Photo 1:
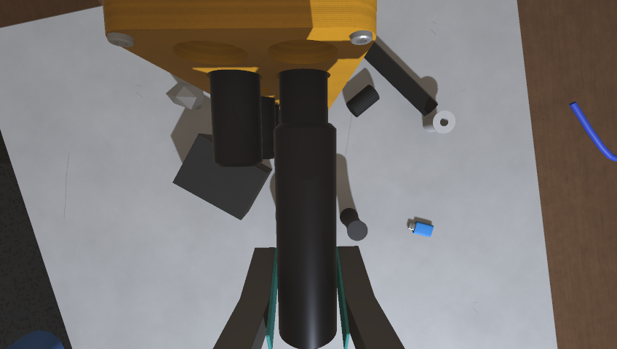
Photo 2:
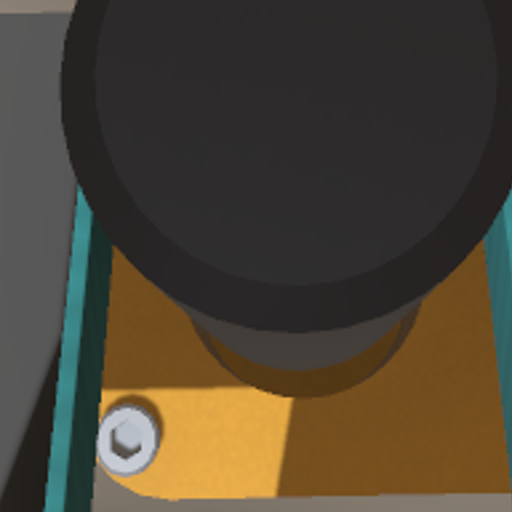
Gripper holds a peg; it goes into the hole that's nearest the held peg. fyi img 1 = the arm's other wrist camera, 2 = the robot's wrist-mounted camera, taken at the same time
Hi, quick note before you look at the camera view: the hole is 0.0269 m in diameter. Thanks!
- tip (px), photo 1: [304, 124]
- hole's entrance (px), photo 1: [302, 53]
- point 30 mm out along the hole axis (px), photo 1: [303, 134]
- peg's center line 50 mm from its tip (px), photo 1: [306, 249]
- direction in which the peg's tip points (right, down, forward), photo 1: [-0.01, -0.99, -0.11]
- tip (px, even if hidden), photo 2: [298, 229]
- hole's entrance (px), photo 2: [303, 260]
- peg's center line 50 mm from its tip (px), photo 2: [297, 161]
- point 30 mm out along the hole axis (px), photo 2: [303, 235]
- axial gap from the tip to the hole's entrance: 26.0 mm
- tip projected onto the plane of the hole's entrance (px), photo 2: [298, 252]
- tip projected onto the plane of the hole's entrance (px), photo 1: [303, 54]

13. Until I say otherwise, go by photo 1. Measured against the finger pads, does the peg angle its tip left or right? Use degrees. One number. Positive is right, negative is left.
0

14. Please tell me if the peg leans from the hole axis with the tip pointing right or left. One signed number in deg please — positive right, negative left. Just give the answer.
0

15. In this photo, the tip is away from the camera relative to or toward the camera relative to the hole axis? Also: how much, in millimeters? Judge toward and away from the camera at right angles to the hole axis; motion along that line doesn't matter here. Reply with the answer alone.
away, 0.8 mm
